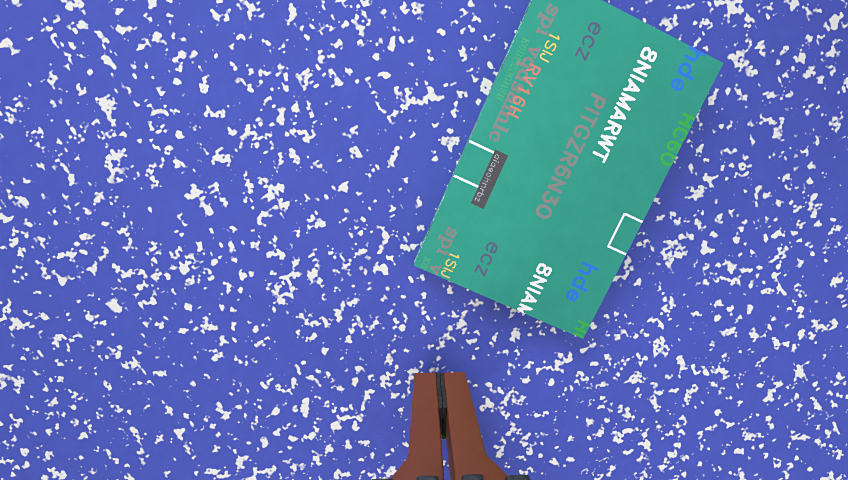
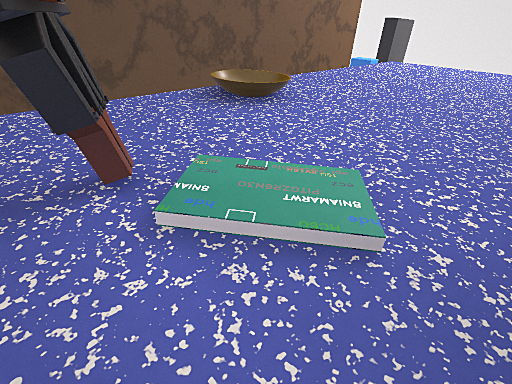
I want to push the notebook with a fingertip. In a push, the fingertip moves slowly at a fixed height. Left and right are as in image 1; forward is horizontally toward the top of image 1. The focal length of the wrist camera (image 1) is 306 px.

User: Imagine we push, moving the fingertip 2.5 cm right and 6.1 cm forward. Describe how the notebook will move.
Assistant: It slides along with almost no turn.
